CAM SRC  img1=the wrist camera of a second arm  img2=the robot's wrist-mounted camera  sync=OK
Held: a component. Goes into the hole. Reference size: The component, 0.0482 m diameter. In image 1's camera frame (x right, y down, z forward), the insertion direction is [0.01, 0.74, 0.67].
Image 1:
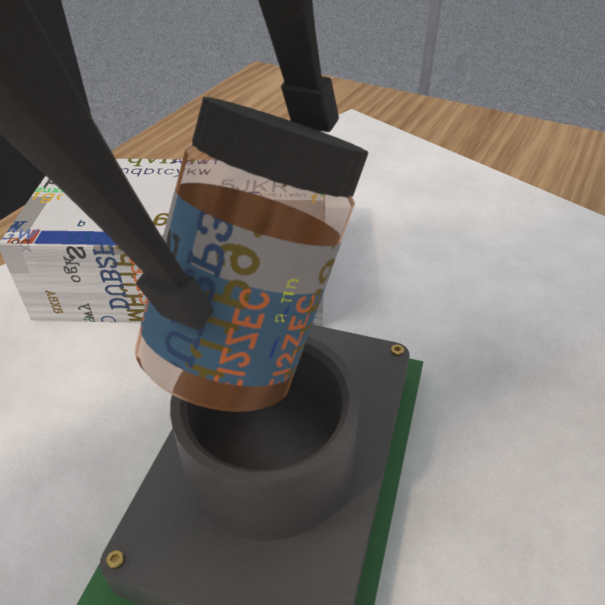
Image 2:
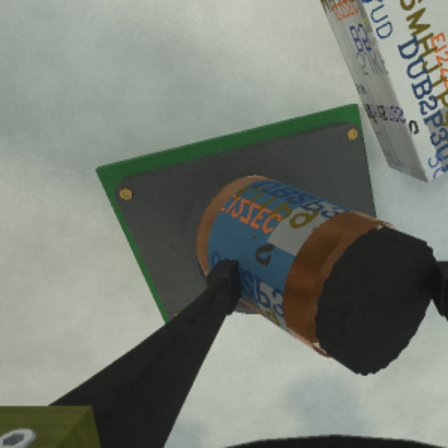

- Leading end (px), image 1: (212, 369)
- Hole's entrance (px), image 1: (264, 396)
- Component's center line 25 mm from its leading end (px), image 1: (235, 296)
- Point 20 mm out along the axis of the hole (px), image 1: (261, 354)
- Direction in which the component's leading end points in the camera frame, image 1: [-0.31, 0.90, 0.32]
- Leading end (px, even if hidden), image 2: (246, 233)
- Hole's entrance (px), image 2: (259, 255)
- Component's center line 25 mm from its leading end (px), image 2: (286, 253)
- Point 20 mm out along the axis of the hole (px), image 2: (267, 271)
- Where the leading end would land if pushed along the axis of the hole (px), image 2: (243, 225)
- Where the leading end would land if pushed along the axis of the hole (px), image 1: (216, 392)
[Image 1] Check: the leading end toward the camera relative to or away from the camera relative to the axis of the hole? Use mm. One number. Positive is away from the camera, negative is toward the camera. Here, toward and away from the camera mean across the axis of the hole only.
4
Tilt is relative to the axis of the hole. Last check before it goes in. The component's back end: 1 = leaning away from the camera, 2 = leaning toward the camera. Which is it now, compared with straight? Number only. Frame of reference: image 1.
1
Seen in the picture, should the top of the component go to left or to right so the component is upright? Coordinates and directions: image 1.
left
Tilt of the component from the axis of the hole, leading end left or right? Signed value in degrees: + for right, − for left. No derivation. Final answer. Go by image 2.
-25.1
